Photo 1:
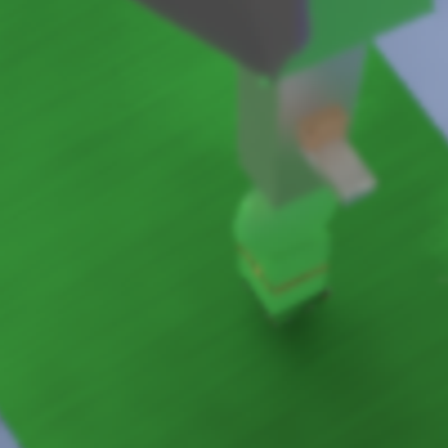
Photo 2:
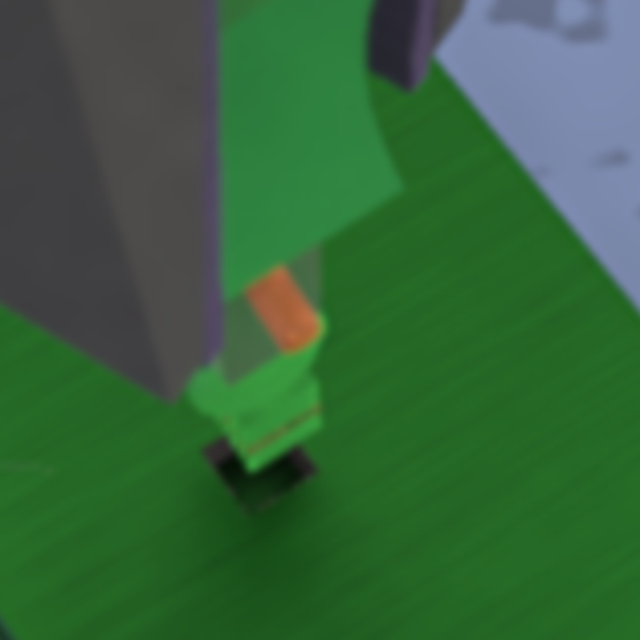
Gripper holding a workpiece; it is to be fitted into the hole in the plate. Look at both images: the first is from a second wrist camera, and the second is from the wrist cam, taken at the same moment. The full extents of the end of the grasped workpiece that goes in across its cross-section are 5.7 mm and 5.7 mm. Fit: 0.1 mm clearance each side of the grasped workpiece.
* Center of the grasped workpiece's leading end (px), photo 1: [281, 281]
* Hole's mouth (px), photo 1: [286, 286]
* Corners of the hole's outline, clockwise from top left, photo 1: [243, 278], [294, 246], [329, 293], [277, 326]
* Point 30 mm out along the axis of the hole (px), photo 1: [277, 124]
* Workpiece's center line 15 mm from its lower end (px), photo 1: [289, 179]
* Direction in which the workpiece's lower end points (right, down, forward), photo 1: [-0.06, 0.41, 0.91]
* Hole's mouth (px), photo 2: [259, 460]
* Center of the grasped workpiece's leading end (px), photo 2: [264, 416]
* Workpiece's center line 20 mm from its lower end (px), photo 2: [244, 296]
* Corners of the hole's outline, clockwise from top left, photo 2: [201, 450], [271, 408], [318, 471], [248, 513]
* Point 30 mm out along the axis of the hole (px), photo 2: [263, 194]
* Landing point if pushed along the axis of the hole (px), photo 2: [264, 445]
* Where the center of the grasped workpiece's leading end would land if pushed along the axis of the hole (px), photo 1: [282, 298]
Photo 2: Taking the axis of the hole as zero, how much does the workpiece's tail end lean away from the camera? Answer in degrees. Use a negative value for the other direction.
-10
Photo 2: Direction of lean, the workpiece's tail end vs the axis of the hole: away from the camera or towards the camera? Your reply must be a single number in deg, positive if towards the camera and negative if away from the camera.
+10
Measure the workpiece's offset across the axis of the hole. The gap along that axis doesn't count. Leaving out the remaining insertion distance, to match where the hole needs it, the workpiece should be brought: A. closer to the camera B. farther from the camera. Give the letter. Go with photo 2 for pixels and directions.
A
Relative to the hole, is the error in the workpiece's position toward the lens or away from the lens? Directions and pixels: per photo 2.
Away from the lens
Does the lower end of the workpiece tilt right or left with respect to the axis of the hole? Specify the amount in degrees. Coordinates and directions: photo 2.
4 degrees right
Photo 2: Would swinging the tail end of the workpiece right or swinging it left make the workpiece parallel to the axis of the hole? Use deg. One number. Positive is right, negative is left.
+4
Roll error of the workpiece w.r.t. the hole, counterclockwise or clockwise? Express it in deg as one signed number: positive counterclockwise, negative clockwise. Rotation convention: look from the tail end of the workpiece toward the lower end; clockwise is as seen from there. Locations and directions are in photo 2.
-2
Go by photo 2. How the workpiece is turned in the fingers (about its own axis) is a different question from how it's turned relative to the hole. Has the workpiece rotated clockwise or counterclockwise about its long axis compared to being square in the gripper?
Clockwise
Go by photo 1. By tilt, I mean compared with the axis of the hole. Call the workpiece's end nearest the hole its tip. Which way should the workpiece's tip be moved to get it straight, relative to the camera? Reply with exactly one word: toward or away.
away
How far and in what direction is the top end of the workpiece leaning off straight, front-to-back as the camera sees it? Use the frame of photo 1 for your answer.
10° away from the camera
